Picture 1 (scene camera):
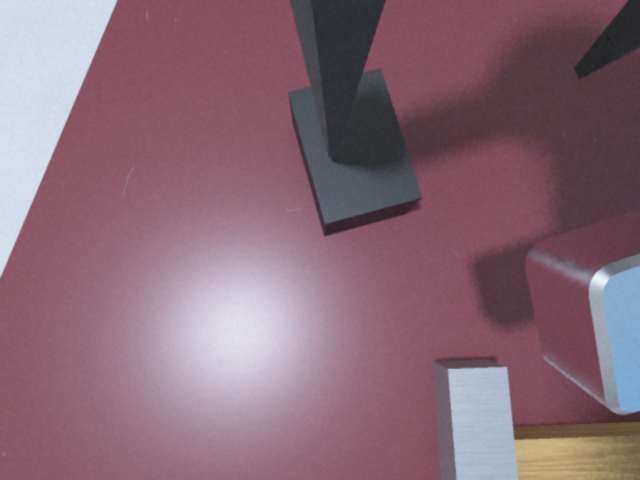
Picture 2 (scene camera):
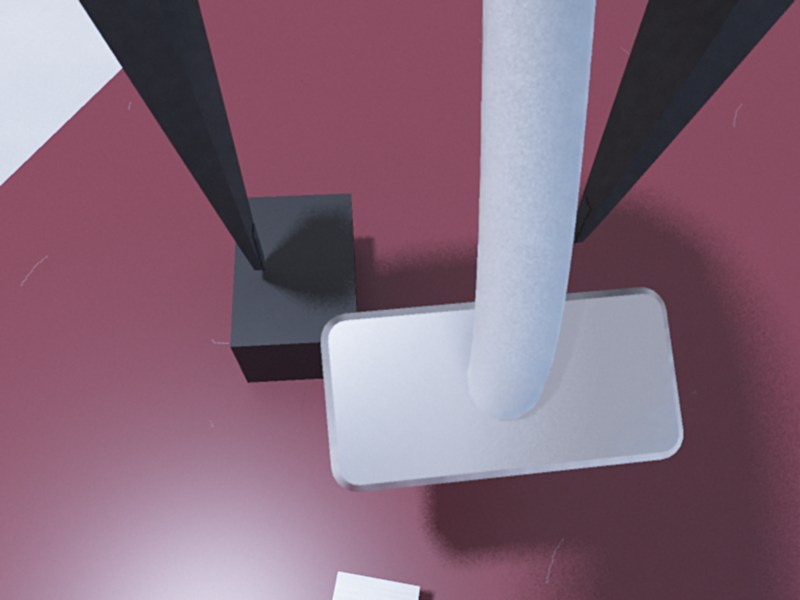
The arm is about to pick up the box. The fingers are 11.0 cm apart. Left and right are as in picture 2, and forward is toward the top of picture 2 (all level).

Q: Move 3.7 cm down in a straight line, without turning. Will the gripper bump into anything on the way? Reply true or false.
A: true
